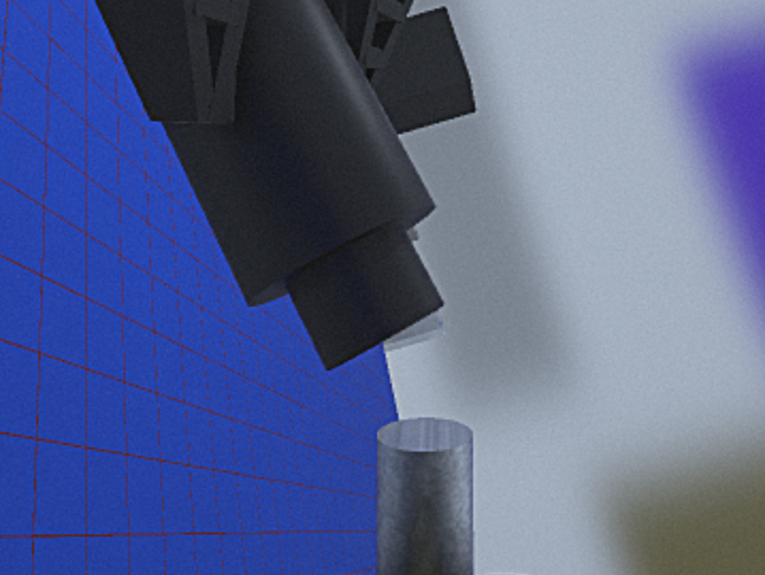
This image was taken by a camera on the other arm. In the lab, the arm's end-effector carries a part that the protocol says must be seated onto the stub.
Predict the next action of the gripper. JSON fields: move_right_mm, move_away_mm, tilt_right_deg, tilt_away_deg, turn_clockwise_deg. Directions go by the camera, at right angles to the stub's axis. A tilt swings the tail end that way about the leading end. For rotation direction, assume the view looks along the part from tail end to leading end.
{"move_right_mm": 5.1, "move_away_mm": -1.0, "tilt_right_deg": 28, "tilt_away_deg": -10, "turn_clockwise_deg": 0}
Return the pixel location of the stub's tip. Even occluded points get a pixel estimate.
(424, 433)
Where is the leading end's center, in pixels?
(387, 337)
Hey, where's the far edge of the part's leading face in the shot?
(393, 332)
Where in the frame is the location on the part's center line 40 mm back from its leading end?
(260, 89)
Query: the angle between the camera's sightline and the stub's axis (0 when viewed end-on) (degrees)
71°
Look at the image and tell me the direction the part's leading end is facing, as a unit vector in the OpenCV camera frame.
[0.48, 0.86, -0.19]
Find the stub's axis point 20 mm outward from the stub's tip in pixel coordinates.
(424, 282)
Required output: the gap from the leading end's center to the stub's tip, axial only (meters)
0.0124 m
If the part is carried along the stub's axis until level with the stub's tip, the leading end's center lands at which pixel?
(386, 431)
